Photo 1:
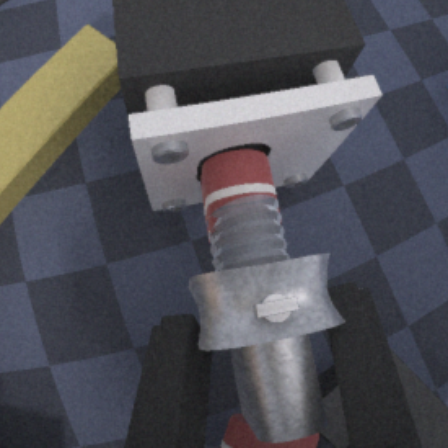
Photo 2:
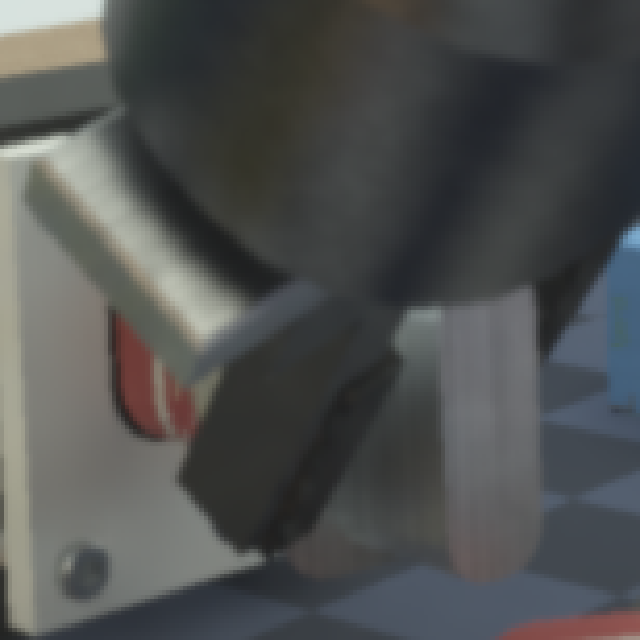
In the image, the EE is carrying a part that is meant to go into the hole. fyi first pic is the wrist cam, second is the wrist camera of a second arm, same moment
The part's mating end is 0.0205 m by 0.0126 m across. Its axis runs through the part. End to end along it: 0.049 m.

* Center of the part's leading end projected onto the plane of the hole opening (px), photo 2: (164, 334)
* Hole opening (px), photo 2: (165, 334)
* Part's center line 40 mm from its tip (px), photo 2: (425, 406)
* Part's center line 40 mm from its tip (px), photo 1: (270, 374)
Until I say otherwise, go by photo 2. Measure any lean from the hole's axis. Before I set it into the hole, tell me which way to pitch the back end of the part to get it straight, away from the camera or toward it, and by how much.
Away from the camera by 5°
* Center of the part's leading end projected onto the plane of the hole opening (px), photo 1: (231, 165)
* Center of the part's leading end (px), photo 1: (232, 169)
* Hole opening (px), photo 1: (232, 165)
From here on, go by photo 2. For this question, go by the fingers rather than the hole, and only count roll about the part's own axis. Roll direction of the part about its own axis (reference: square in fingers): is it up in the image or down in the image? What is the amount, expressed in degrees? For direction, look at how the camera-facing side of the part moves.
Up, 19°
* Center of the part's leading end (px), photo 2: (169, 336)
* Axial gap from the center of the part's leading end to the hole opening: 0.8 mm
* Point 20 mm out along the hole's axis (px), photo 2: (299, 371)
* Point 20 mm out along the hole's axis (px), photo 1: (258, 263)
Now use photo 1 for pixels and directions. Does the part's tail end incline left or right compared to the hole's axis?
Left
